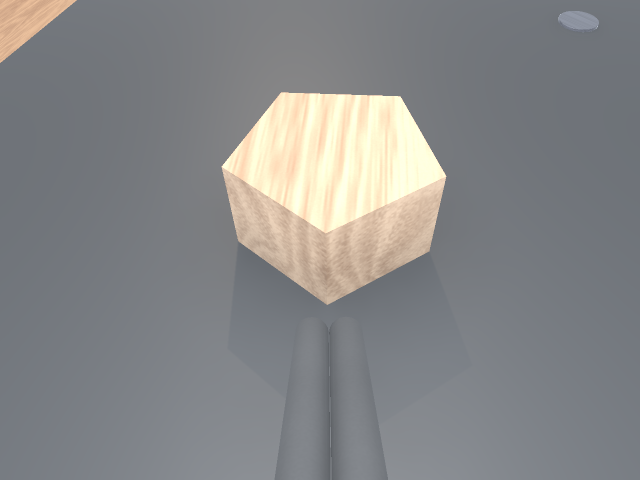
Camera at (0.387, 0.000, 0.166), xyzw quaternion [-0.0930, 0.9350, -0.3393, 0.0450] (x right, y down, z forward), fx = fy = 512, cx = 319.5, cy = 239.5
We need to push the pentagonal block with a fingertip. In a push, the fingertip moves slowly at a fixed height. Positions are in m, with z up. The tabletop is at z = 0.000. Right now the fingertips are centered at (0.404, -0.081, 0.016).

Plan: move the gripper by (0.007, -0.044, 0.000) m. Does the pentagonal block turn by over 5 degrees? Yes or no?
No

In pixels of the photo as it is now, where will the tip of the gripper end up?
(333, 239)

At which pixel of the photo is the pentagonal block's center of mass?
(334, 188)

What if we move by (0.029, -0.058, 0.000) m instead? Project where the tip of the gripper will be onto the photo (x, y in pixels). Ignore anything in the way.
(285, 205)
